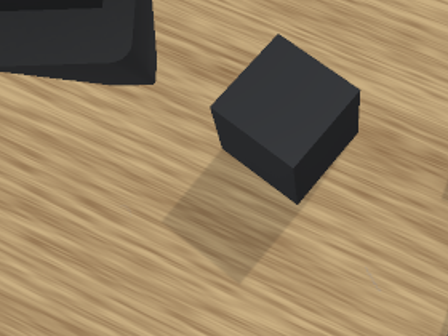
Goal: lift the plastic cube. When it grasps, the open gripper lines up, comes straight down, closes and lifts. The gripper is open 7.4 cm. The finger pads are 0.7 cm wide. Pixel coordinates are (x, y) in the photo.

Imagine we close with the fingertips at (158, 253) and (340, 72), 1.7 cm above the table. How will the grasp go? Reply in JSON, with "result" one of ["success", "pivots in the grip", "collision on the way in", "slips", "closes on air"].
{"result": "success"}
